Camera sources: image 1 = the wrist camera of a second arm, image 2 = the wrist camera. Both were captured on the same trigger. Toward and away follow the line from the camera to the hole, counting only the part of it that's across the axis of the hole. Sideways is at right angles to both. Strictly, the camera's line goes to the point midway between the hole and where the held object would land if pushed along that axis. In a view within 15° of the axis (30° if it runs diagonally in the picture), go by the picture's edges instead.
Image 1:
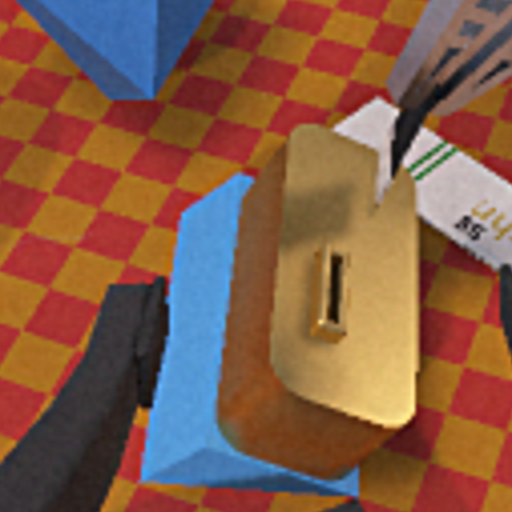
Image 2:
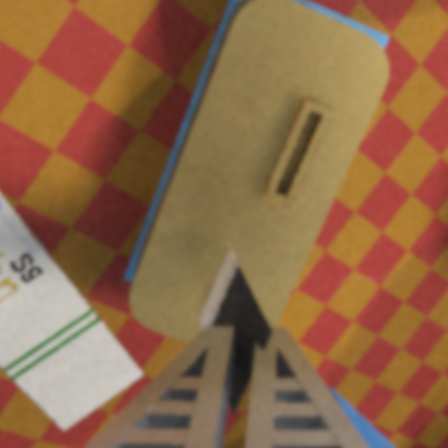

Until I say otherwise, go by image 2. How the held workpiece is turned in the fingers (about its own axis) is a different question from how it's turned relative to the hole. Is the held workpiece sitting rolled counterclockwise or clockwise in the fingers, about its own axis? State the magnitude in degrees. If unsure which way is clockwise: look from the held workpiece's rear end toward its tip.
Clockwise, 24°
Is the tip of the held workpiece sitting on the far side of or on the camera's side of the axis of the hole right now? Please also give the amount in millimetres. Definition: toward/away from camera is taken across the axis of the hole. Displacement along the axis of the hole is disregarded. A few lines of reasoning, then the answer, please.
Image 2: tip at (211, 274), hole at (298, 155)
Image 1: tip at (371, 191), hole at (335, 287)
Let g be the gap along the axis, d the offset away from image 2's camera, and s the offset to the right in image 2
s ≈ -16.6 mm
In image 2 it looks 11.6 mm out along the axis: 0.26 g + 0.93 d + 0.26 s = 11.6
In image 1 it looks 15.9 mm out along the axis: 0.73 g + 0.35 d - 0.59 s = 15.9
Solving: g = 0.2 mm, d = 17.1 mm
Answer: Far side, 17.1 mm
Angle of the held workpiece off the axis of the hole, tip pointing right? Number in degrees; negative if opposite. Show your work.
Tip at (211, 274)
30 mm back along its center line: (252, 372)
If it were straight, that would be at (211, 366)
The difference has a component of 38.5 px right
At about 7.99 px/mm, that's 38.5 / 7.99 = 4.8 mm
Its rear end leans asin(4.8 / 30) = 9° that way, so its tip points left
Answer: -9
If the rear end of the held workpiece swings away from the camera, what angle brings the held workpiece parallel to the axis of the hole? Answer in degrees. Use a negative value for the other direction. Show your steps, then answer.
Tip at (211, 274)
30 mm back along its center line: (252, 372)
If it were straight, that would be at (211, 366)
The difference has a component of 15.2 px away from the camera
At about 7.03 px/mm, that's 15.2 / 7.03 = 2.2 mm
Its rear end leans asin(2.2 / 30) = 4° that way, so its tip points towards the camera
Answer: -4
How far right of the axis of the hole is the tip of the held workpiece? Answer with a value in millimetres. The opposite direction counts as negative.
-16.6
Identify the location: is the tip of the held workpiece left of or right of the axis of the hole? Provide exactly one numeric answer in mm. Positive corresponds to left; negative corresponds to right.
16.6
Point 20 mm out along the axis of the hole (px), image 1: (403, 211)
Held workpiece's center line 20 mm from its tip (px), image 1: (414, 110)
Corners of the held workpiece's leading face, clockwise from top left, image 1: (371, 163), (374, 164), (371, 219), (367, 218)
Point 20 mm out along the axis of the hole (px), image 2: (315, 191)
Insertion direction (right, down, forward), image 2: [-0.09, -0.36, 0.93]
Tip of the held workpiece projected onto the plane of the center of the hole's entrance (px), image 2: (211, 273)
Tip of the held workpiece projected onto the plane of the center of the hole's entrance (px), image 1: (370, 192)
